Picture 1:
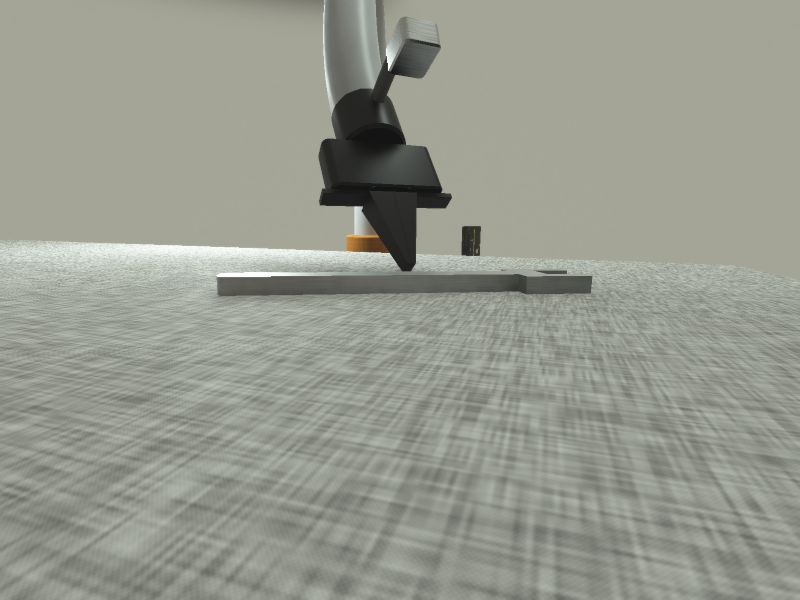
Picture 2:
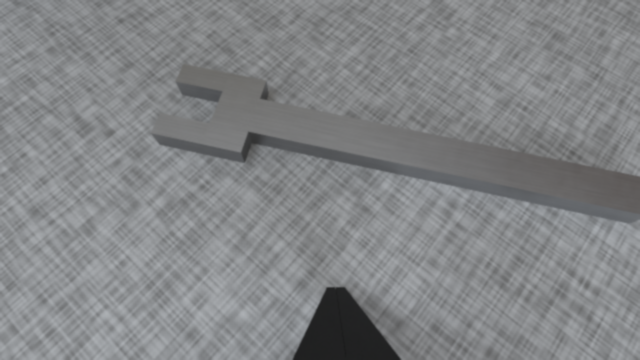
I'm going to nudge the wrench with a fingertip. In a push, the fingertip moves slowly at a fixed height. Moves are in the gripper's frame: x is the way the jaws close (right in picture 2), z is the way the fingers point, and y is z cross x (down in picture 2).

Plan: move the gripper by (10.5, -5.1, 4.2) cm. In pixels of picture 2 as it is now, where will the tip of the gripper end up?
(542, 157)

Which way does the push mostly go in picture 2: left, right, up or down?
right

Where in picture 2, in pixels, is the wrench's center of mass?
(375, 146)

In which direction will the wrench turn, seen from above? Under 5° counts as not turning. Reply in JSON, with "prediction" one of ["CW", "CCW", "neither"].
{"prediction": "CCW"}

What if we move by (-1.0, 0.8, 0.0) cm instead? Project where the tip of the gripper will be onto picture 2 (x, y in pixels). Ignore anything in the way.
(312, 316)

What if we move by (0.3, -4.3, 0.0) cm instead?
(344, 201)
